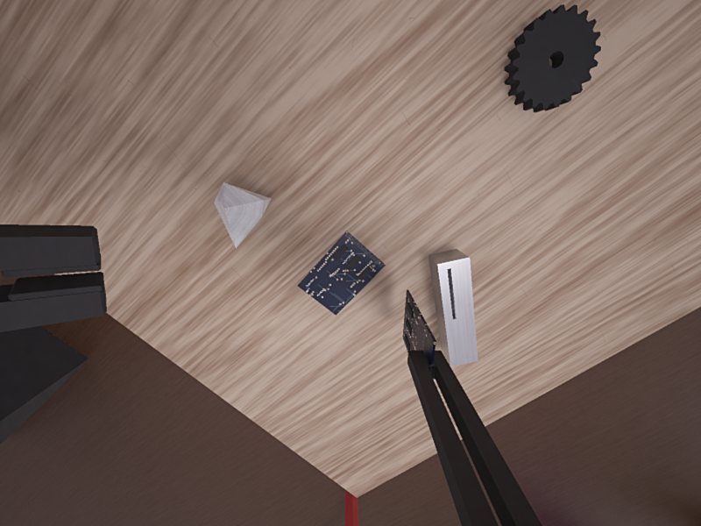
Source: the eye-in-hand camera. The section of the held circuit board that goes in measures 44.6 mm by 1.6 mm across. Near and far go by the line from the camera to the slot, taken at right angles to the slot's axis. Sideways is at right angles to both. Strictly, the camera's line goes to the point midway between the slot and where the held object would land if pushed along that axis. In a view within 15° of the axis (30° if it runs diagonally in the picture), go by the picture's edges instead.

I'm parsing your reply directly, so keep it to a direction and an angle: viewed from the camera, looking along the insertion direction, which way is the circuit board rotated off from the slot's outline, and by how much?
clockwise 13°

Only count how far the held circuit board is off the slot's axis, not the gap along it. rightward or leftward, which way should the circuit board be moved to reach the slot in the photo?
rightward

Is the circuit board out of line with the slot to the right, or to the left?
left

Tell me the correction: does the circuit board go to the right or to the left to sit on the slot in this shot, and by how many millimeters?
To the right, 39.5 millimeters
